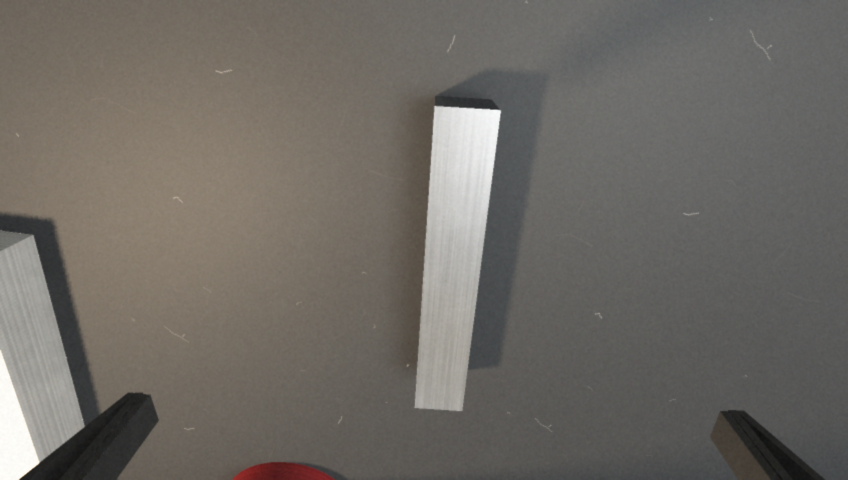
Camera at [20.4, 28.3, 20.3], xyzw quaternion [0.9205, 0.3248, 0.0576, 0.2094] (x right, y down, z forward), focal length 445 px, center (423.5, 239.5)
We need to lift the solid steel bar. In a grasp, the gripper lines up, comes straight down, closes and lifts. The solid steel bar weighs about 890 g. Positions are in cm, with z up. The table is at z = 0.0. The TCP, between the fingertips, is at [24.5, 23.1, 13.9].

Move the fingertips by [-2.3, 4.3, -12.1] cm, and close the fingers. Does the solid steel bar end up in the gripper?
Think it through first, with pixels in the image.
Open fingertips: [323, 83] and [595, 87]
Their height above the table: 1.8 cm
Way in: clear.
Between the pads: nothing. They close 0.3 cm to the side of it.
Answer: No.
